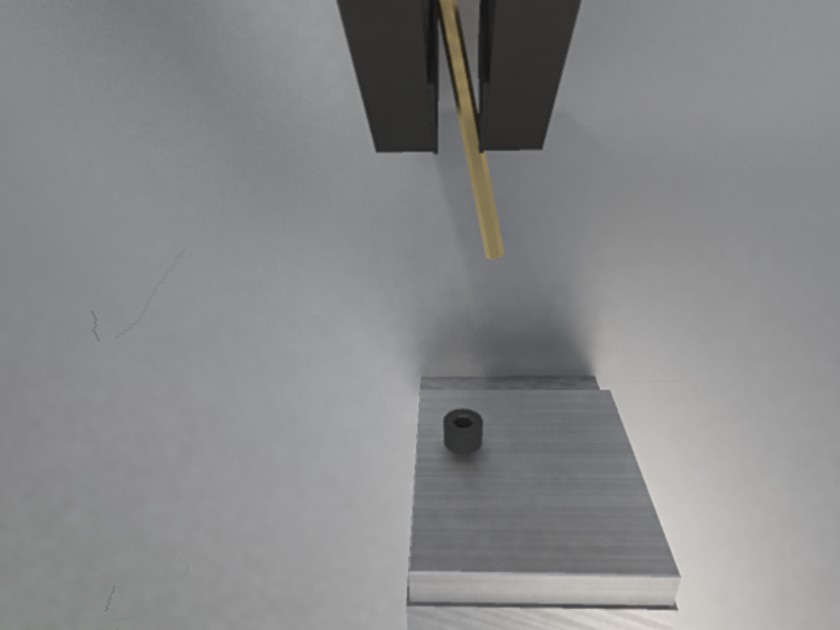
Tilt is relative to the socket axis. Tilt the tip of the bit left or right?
Left
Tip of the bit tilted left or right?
Right
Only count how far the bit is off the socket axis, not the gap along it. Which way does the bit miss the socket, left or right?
right
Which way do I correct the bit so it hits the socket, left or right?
left
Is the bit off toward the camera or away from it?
away
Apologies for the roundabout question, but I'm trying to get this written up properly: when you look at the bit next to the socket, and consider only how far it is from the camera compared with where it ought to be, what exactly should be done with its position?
Move it closer to the camera
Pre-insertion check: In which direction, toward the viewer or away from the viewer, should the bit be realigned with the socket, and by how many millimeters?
Toward the viewer, 7.2 mm
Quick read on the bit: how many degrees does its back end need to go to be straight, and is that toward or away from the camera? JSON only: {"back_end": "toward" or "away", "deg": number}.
{"back_end": "toward", "deg": 10}
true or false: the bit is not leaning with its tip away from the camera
true
